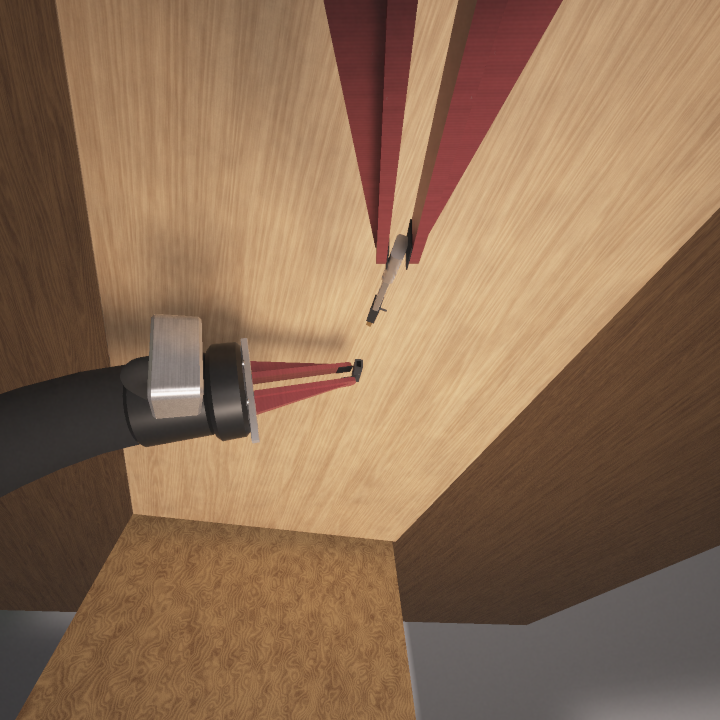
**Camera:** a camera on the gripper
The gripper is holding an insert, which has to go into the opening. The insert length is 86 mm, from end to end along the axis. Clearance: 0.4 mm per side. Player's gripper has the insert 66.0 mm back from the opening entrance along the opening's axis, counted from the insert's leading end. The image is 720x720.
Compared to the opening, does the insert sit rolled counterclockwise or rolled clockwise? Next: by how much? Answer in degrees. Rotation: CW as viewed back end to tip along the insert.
Can't tell exactly from this view: somewhere between 28° clockwise and 13° counterclockwise. I'd look again from closer, or from another side.

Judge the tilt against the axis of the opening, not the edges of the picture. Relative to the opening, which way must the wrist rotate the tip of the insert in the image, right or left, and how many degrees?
Right, 3 degrees

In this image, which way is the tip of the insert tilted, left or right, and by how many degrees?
Left, 3 degrees

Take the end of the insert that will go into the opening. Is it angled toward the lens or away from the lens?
Away from the lens

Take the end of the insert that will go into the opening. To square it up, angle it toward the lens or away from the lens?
Toward the lens
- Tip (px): (369, 322)
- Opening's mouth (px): (358, 363)
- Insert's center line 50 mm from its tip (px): (383, 288)
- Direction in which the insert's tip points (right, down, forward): [-0.12, 0.25, 0.96]
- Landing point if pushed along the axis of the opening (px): (358, 363)
